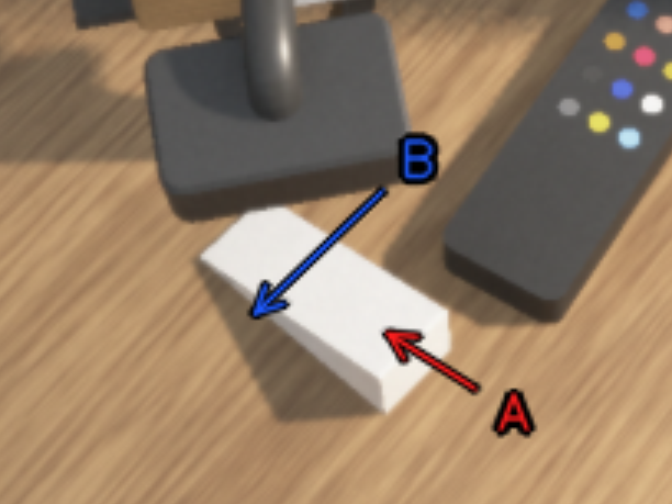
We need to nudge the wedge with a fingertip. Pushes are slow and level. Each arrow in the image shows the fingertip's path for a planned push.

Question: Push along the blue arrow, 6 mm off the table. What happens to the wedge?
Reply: It slides, and turns counterclockwise by about 50° (seen from above).
